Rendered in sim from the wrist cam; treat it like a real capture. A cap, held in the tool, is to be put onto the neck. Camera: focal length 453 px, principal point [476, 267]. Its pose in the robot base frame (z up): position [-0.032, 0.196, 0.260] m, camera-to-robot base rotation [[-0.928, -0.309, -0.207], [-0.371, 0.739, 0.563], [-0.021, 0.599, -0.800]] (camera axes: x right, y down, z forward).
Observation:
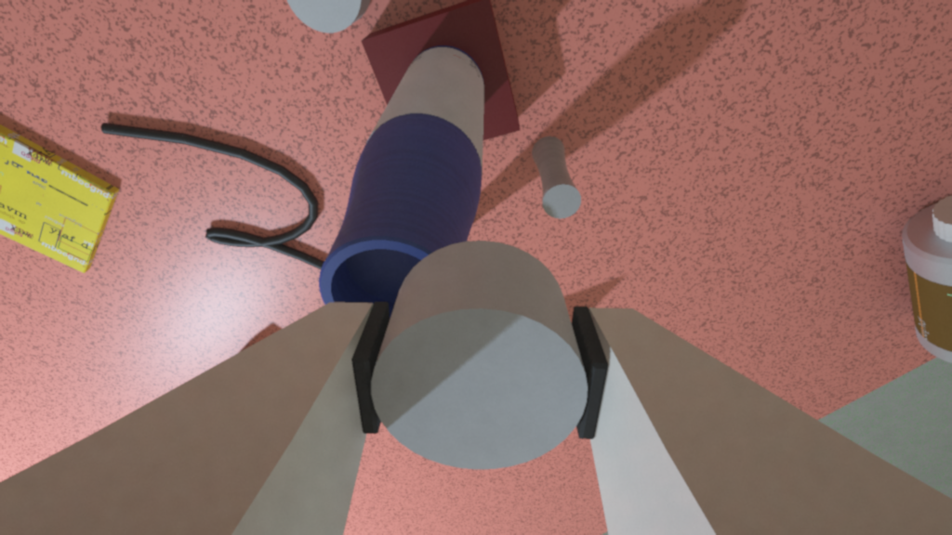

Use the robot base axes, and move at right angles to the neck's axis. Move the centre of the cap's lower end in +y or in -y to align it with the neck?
+y
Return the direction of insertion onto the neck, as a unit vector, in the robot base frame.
[0.00, 0.00, -1.00]
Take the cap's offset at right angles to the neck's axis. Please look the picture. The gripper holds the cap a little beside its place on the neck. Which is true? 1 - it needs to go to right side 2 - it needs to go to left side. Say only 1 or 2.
2
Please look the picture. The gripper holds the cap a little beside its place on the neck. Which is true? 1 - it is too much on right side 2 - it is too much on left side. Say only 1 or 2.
1
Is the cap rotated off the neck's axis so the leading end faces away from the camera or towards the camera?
away
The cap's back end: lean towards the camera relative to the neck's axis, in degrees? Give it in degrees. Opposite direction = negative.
+8
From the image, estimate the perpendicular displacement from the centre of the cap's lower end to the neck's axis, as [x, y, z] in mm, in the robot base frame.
[15.5, 6.8, 0.0]
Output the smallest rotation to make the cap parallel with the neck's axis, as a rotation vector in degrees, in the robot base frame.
[-8, -3, 0]
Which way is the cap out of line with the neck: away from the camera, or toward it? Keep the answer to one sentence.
It is out of line toward the camera.
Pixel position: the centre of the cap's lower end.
[480, 315]
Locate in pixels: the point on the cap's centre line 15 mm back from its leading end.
[479, 375]
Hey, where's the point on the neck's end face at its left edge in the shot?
[320, 286]
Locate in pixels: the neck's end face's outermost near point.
[392, 241]
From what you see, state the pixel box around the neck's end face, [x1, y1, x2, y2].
[321, 240, 455, 342]
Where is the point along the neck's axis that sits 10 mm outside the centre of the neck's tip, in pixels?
[378, 335]
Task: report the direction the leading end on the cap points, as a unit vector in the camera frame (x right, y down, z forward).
[0.02, -0.48, 0.88]
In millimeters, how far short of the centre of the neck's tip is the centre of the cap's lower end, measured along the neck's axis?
5.5 mm
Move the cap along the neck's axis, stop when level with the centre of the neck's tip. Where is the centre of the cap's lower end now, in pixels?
[480, 295]
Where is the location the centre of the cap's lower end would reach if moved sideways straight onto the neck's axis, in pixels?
[383, 316]
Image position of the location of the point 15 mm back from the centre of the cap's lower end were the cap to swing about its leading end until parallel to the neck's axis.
[479, 385]
